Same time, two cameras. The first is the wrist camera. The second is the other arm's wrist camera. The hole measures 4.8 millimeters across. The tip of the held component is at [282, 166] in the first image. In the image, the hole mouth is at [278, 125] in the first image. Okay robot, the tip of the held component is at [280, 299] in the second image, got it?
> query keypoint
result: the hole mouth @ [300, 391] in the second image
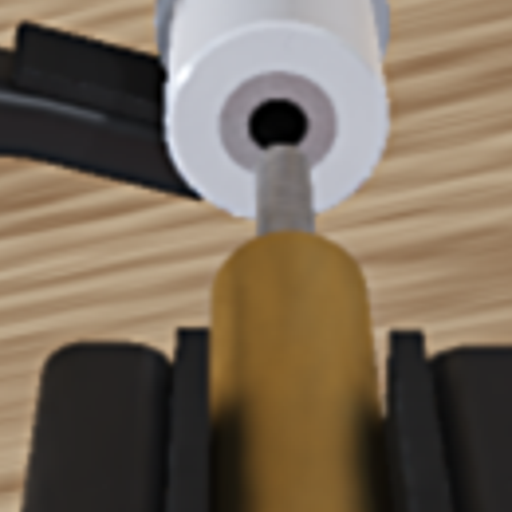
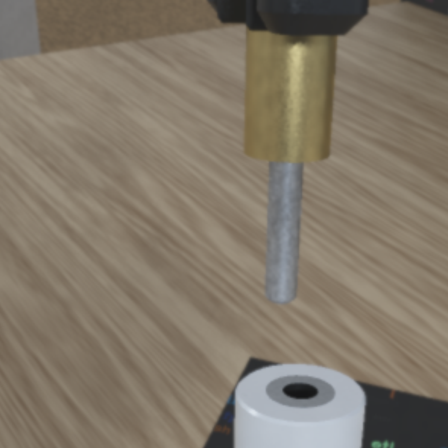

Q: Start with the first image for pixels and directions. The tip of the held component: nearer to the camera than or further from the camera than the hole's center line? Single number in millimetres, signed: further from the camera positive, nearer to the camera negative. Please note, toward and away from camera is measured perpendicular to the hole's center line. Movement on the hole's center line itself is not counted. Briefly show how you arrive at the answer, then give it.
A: The first image: tip at [282, 166], hole at [278, 125]
The second image: tip at [280, 299], hole at [300, 391]
Let g be the gap along the axis, d the offset away from the first image's camera, and s the offset to the right in the first image
s ≈ 0.2 mm
In the first image it looks 2.9 mm out along the axis: 0.45 g + 0.9 d = 2.9
In the second image it looks 11.1 mm out along the axis: 0.89 g + 0.19 d + 0.42 s = 11.1
Solving: g = 13.1 mm, d = -3.3 mm
Answer: -3.3
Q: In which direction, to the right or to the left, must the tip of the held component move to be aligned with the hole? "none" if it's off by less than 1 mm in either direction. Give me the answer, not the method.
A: none
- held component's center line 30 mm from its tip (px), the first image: [295, 409]
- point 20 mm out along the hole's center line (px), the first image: [284, 256]
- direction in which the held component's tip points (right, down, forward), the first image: [-0.04, -0.36, 0.93]
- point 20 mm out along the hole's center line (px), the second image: [308, 245]
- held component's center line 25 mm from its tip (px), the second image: [289, 89]
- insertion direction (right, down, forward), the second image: [-0.03, 0.90, 0.43]
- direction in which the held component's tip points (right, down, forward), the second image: [-0.03, 0.90, 0.43]
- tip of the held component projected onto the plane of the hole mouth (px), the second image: [276, 394]
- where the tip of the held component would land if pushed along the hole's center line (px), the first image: [278, 86]
